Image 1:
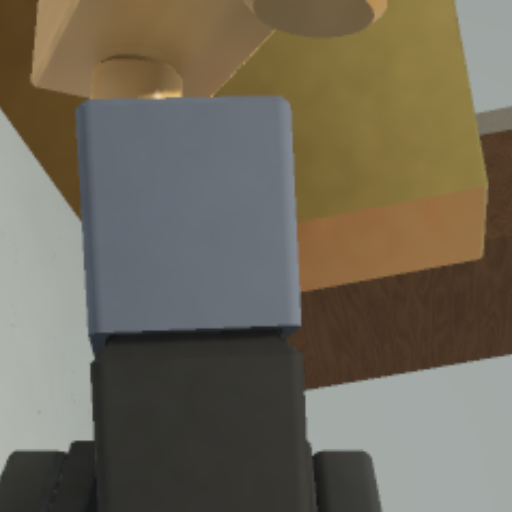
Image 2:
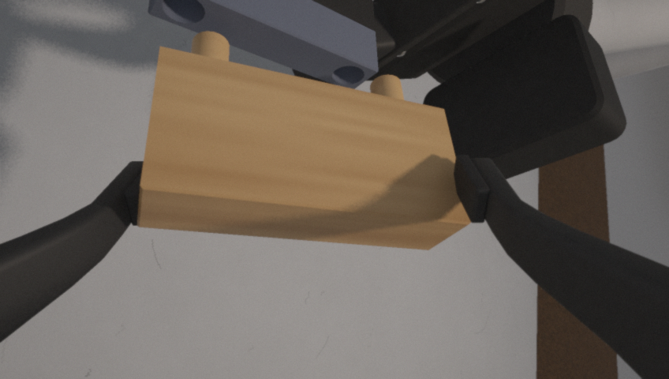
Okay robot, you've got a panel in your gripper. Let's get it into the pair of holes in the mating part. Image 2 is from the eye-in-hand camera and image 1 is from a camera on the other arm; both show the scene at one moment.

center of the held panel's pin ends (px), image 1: [198, 127]
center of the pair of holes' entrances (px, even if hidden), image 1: [166, 204]
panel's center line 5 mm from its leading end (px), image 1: [205, 52]
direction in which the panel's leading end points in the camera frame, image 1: [-0.09, 1.00, -0.02]
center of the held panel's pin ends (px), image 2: [304, 64]
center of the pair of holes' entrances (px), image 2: [275, 46]
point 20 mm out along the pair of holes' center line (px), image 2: [274, 127]
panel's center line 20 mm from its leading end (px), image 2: [309, 139]
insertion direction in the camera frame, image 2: [-0.03, -0.94, 0.34]
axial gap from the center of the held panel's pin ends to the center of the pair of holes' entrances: 3.6 mm
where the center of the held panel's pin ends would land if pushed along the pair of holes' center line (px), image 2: [304, 51]
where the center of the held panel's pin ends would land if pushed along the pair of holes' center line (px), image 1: [201, 183]
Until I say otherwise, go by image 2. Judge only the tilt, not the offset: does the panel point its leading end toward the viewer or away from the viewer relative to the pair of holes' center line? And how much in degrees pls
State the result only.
8.5° away
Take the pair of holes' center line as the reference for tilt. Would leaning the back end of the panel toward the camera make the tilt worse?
Yes
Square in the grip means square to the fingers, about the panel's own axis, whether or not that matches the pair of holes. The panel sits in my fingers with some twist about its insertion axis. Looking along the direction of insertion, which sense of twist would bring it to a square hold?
Counterclockwise
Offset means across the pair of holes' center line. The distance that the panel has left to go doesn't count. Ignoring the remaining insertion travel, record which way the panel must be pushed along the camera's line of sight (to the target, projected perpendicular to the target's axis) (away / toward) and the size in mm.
Toward, 1.4 mm
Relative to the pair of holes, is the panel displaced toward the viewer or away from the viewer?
Away from the viewer
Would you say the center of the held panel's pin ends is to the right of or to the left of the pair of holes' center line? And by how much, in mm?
6.4 mm right
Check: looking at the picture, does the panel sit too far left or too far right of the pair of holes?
Too far right
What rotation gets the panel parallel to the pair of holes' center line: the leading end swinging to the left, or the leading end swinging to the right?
right
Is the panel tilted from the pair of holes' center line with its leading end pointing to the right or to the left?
left
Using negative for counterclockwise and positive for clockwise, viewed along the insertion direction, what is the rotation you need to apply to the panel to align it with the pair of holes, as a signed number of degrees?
+13.3°
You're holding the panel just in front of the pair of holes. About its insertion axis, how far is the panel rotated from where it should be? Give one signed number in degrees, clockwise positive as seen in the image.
-13.3°
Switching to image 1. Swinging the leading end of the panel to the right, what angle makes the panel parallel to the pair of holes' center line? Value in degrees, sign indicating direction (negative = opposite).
8.0
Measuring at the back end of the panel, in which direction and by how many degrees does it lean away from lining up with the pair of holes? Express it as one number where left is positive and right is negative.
-8.0°
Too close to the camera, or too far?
Too close.
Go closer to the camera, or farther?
Farther.
